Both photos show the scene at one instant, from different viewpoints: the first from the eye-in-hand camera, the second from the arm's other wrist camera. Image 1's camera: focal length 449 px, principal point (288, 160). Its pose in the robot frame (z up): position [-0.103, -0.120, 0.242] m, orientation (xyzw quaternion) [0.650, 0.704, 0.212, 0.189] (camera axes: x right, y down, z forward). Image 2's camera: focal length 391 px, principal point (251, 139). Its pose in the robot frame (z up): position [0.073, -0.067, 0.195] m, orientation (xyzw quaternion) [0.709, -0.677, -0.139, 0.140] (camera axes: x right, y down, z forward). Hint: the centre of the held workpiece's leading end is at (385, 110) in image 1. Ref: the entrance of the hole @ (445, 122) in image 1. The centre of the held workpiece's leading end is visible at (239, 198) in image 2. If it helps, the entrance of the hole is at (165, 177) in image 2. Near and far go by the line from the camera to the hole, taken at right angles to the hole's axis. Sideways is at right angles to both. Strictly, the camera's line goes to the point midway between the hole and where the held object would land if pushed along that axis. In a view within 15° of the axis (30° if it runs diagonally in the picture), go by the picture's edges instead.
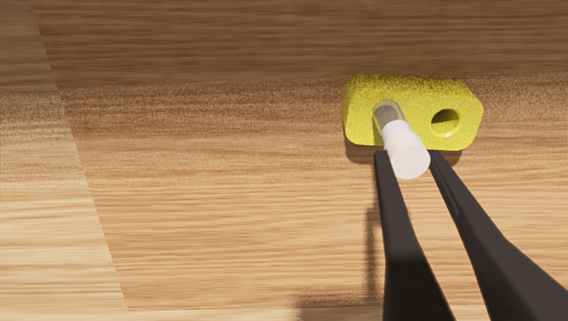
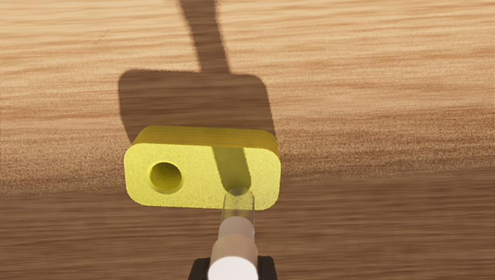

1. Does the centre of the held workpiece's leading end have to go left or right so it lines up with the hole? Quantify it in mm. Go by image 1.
right, 21.5 mm
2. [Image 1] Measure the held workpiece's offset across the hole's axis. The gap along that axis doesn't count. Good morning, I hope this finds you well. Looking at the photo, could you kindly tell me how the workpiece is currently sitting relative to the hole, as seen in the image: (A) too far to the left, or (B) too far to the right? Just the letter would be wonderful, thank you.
A
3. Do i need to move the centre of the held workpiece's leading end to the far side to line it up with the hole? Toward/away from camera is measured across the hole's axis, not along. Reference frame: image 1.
yes
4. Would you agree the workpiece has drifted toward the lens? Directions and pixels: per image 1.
Yes
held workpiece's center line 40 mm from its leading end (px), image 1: (406, 156)
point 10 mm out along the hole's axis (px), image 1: (452, 133)
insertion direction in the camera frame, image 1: [-0.01, -0.55, 0.84]
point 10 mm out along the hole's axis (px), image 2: (159, 189)
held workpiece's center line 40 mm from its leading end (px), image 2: (233, 265)
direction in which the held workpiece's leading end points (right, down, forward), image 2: [0.02, -0.40, 0.92]
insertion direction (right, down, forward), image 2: [0.01, -0.39, 0.92]
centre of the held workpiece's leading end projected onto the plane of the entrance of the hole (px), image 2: (239, 193)
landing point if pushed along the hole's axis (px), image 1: (384, 106)
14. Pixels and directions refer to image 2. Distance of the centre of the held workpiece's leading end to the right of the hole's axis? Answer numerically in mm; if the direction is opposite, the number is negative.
32.0
